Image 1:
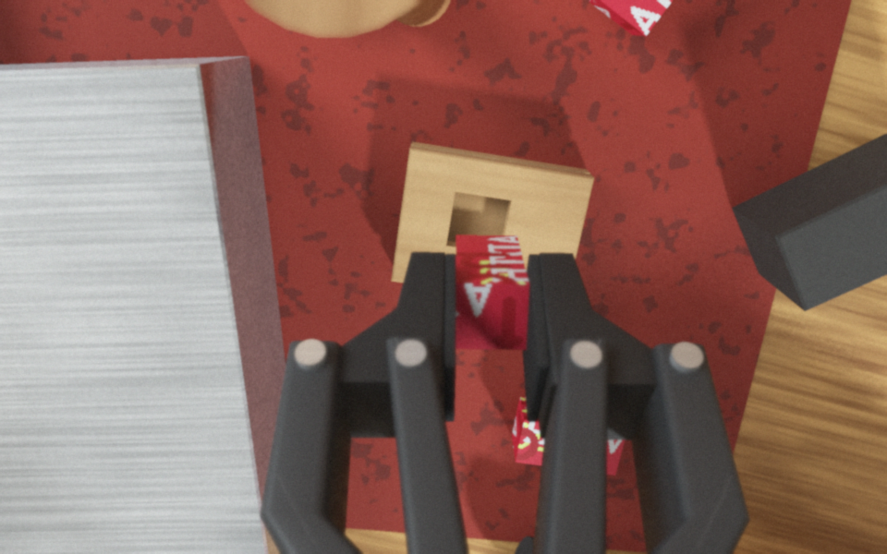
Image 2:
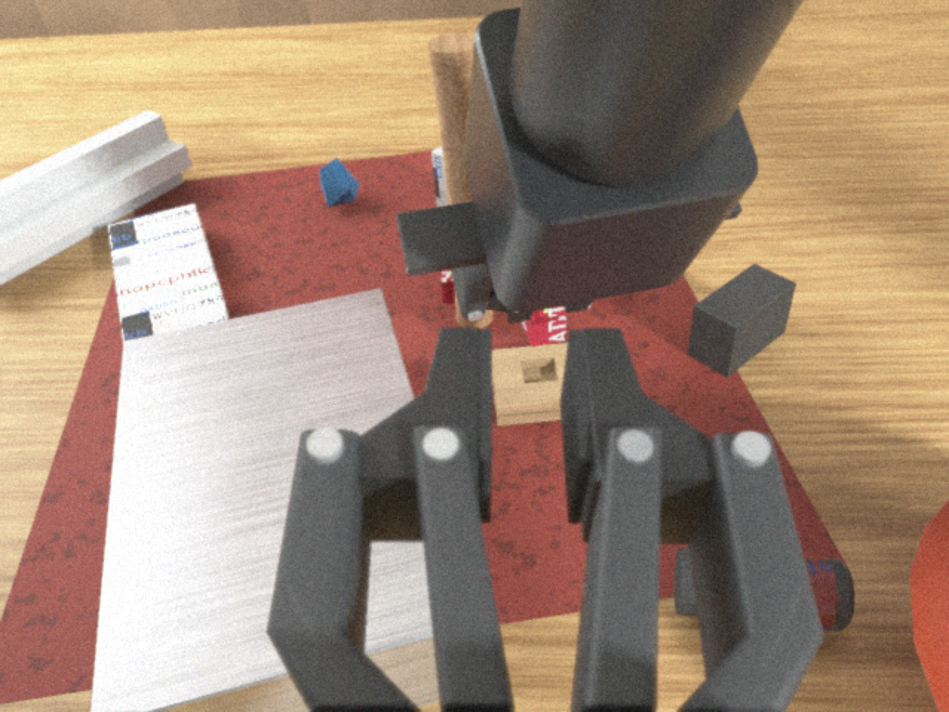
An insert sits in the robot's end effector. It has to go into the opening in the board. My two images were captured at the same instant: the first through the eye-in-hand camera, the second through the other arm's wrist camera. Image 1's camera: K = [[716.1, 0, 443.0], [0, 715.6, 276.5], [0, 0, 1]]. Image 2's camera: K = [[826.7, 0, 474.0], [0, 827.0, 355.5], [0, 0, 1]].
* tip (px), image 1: (485, 263)
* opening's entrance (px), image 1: (478, 223)
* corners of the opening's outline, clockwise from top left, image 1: (455, 191), (511, 200), (501, 254), (446, 245)
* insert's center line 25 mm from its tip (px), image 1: (491, 314)
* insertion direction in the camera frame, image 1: [0.01, -0.33, 0.94]
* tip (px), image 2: (543, 332)
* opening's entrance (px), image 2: (539, 370)
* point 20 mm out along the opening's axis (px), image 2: (538, 330)
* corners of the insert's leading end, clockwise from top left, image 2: (522, 325), (555, 318), (565, 340), (531, 347)
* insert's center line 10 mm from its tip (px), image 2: (543, 312)
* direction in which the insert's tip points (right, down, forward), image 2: [0.06, 0.72, 0.69]
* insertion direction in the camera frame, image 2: [0.06, 0.75, 0.66]
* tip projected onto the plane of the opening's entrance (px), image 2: (544, 374)
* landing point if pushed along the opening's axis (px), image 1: (482, 235)
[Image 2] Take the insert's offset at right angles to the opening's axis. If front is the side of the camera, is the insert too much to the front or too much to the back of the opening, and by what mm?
Too much to the front, 2.6 mm.
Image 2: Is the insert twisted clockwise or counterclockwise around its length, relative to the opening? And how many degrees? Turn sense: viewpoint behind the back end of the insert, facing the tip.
counterclockwise, 9°
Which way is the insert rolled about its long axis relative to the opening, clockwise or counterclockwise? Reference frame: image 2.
counterclockwise
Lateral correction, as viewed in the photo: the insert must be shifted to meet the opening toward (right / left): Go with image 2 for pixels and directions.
Left
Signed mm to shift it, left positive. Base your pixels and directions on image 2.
1.7 mm
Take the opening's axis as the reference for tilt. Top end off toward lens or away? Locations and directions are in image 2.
toward
